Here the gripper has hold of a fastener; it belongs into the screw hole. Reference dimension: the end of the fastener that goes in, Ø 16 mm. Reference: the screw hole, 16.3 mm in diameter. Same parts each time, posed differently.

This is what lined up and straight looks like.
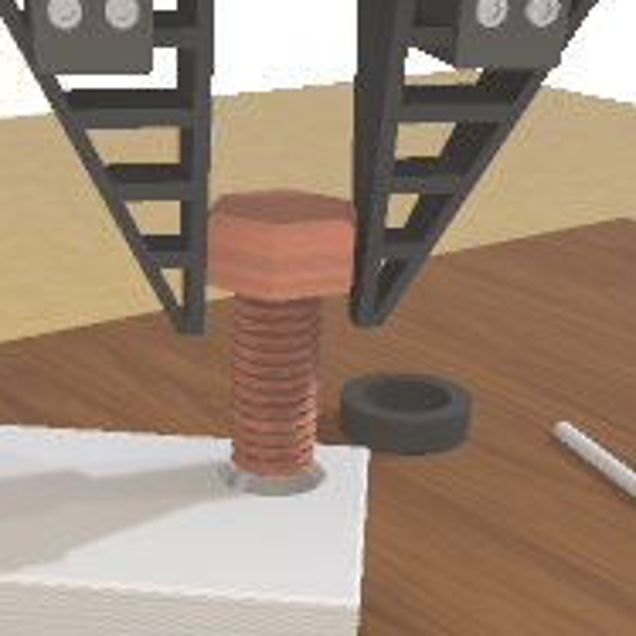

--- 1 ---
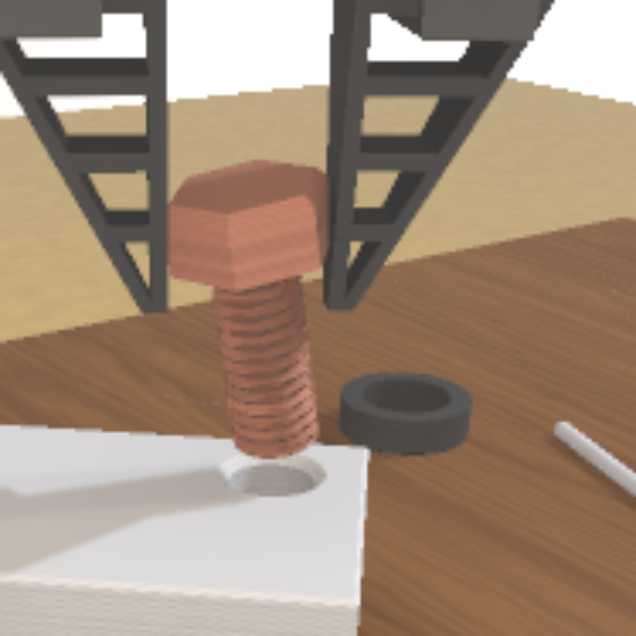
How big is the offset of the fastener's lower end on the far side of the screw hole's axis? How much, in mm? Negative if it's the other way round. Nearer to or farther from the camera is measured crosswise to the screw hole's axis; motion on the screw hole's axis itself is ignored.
-2.2
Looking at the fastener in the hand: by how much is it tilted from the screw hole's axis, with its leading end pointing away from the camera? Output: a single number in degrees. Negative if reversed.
6
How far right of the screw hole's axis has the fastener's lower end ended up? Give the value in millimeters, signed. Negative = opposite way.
0.6

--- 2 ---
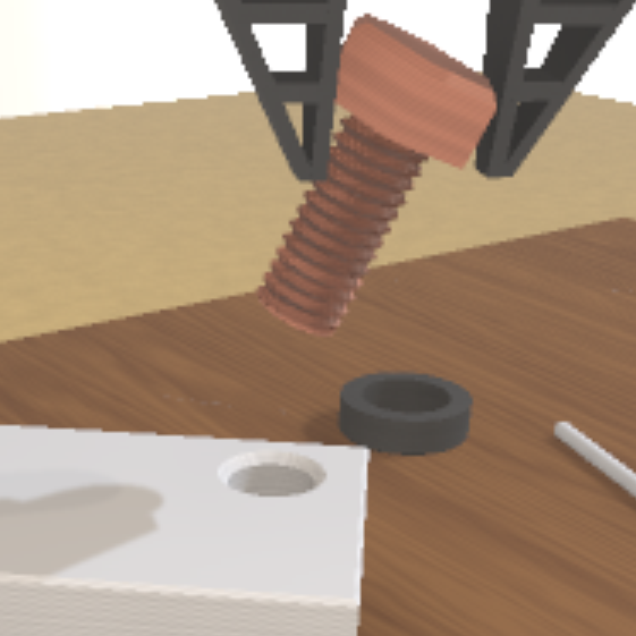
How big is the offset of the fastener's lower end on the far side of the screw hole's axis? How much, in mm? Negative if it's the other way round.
-1.5
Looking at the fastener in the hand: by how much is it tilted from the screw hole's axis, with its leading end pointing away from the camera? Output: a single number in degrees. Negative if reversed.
1
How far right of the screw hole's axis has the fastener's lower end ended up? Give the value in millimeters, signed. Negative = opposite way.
3.0

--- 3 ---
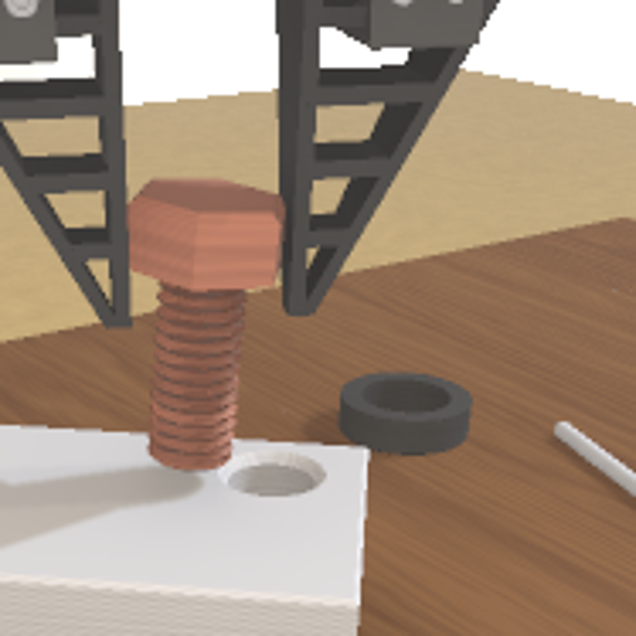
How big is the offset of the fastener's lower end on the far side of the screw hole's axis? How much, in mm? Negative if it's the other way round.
-3.3
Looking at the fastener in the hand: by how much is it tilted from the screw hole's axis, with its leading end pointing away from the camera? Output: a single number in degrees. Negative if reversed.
-1
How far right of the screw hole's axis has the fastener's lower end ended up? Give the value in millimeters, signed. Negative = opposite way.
-15.4

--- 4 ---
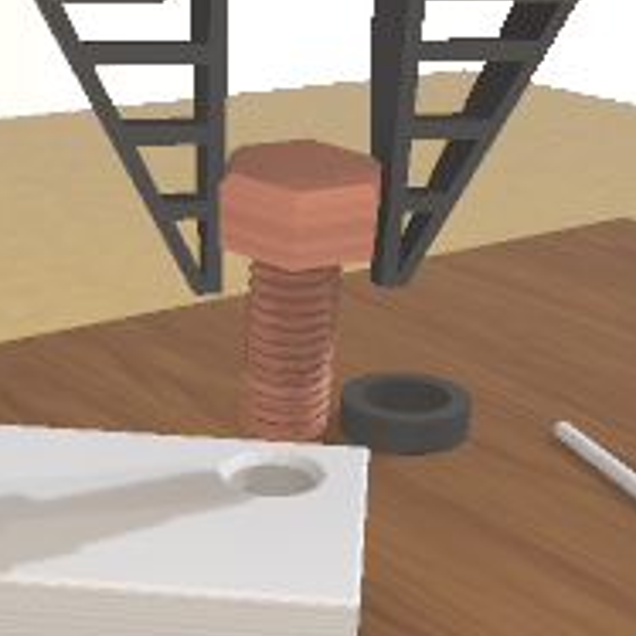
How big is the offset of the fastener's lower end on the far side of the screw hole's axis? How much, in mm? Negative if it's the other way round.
-2.3
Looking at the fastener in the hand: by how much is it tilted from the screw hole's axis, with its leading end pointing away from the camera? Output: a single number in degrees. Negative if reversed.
7
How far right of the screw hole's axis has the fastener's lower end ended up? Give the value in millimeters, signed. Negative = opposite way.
1.8

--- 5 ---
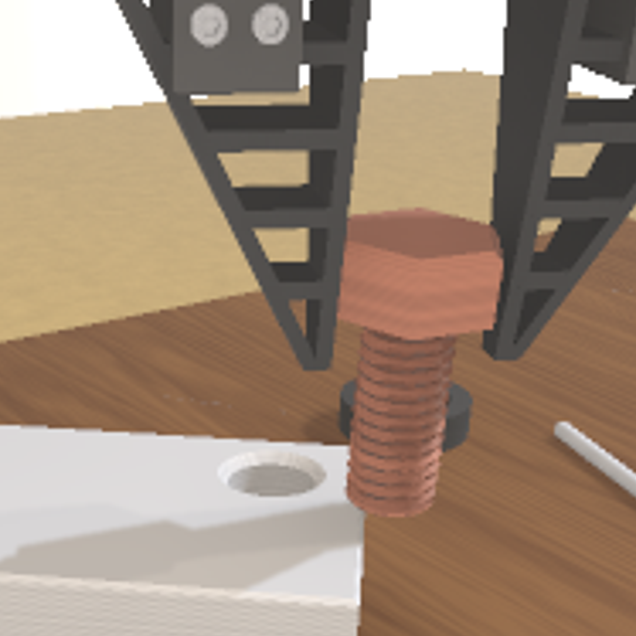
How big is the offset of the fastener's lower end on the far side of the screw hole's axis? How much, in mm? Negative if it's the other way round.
-15.5
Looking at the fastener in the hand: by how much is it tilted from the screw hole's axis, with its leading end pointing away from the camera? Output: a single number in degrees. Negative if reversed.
3
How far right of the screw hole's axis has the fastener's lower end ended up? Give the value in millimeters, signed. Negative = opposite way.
21.5

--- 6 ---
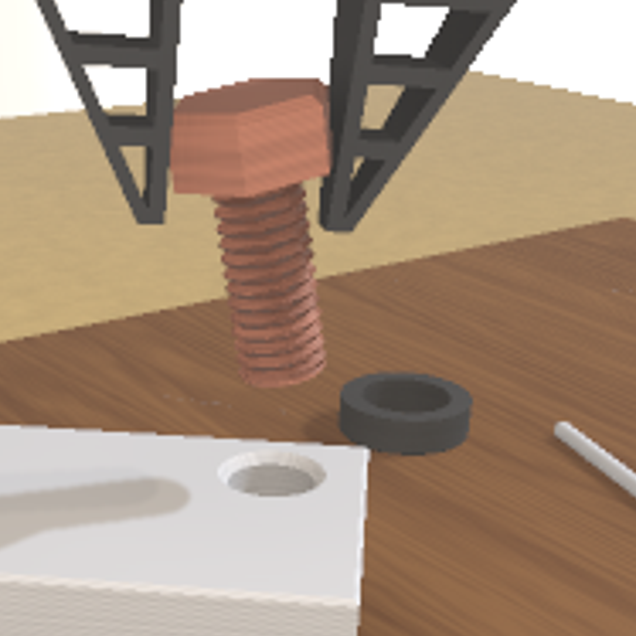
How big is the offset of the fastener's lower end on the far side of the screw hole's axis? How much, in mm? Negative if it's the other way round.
-2.3
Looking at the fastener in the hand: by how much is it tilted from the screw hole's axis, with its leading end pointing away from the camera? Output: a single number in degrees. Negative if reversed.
2
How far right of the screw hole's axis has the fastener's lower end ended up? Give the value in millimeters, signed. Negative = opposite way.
1.2
